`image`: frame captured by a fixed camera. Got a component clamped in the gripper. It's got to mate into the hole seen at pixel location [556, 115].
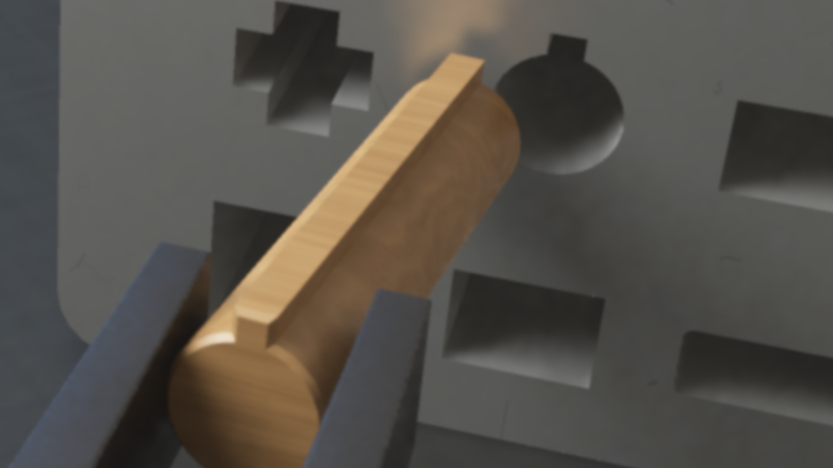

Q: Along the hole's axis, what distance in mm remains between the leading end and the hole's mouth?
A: 4.8 mm
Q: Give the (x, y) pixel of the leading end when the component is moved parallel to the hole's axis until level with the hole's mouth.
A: (463, 119)
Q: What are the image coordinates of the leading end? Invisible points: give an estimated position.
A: (457, 135)
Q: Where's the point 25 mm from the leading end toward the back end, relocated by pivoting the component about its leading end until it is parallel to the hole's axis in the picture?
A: (419, 232)
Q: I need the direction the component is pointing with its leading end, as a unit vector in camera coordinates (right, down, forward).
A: [0.36, -0.39, 0.85]
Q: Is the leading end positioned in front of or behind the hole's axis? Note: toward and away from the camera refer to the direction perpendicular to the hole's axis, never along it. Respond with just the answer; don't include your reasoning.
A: Behind
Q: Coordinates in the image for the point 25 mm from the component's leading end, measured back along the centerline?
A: (401, 207)
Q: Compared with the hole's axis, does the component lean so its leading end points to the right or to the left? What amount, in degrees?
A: 7 degrees right
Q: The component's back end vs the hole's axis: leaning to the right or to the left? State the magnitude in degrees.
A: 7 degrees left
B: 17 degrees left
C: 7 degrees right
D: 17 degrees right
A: A
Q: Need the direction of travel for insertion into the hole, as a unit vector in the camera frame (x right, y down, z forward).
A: [0.27, -0.51, 0.82]
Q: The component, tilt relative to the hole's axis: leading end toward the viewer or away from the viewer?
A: Away
